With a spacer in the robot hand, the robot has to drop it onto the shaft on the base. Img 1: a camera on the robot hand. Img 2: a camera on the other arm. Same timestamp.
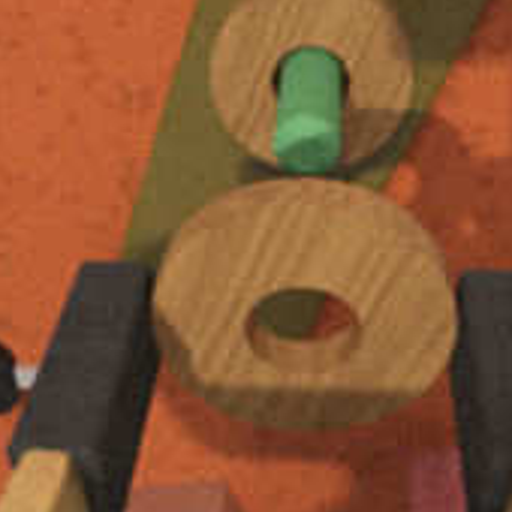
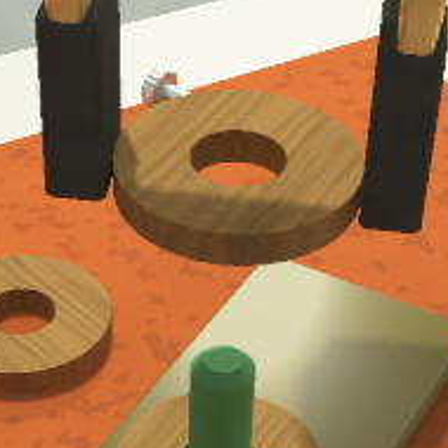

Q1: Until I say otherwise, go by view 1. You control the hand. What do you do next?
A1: It's lined up and straight, so guide it straight on.
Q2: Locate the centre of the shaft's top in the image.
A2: [306, 153]
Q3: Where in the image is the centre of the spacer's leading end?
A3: [304, 301]
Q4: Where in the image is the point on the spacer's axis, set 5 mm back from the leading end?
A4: [303, 329]
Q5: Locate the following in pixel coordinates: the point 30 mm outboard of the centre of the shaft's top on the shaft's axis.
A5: [297, 281]
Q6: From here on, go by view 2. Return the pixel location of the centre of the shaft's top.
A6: [223, 358]
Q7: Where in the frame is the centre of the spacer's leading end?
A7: [236, 189]
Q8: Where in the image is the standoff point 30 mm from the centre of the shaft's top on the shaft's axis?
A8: [229, 201]
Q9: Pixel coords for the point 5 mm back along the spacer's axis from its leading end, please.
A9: [238, 160]
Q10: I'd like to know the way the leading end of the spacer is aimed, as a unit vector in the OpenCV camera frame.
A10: [-0.03, 0.74, 0.67]
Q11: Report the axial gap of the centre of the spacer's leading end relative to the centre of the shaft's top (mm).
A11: 32.7
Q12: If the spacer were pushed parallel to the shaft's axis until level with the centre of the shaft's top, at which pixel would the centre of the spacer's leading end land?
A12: [229, 362]
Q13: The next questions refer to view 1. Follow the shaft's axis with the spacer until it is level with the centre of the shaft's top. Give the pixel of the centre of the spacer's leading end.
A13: [312, 158]
